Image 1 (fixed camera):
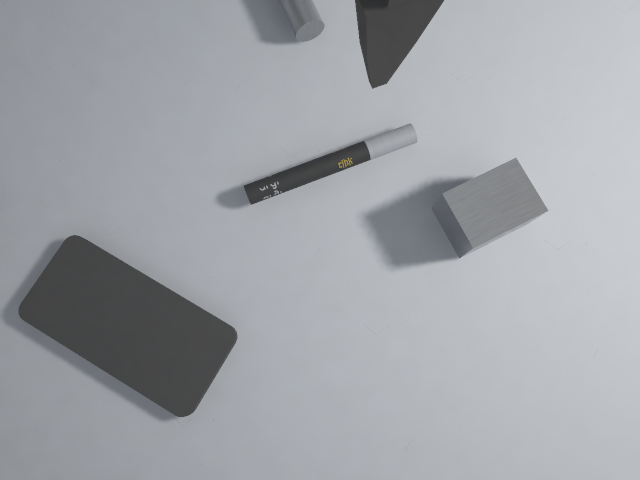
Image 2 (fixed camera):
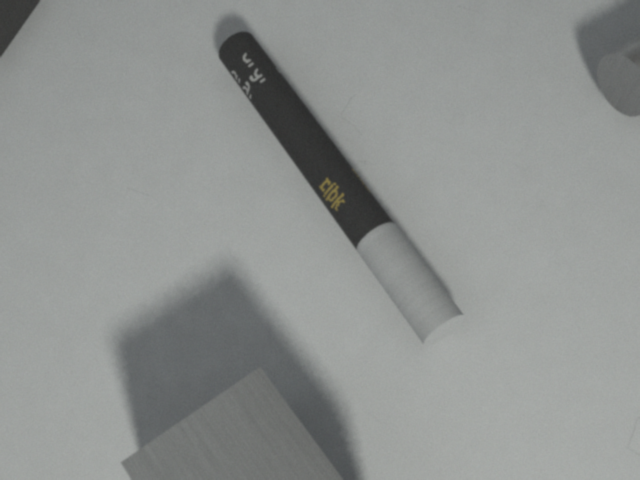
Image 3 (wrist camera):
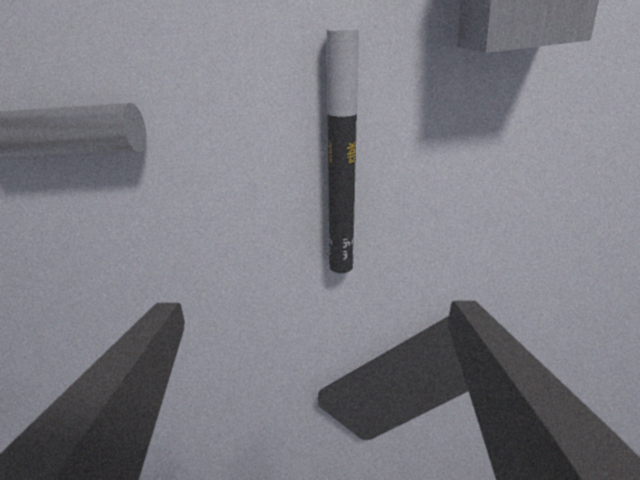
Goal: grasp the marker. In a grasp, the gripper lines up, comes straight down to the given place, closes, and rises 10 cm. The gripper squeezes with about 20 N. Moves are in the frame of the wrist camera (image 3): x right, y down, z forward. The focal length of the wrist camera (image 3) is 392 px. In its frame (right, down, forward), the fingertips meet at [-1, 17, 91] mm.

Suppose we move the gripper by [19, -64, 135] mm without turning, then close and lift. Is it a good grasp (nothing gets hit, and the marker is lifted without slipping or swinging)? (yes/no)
yes

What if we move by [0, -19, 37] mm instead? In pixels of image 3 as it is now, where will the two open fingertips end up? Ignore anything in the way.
[222, 234] and [412, 233]

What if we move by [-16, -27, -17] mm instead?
[69, 186] and [395, 185]

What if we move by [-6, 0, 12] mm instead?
[178, 304] and [412, 302]
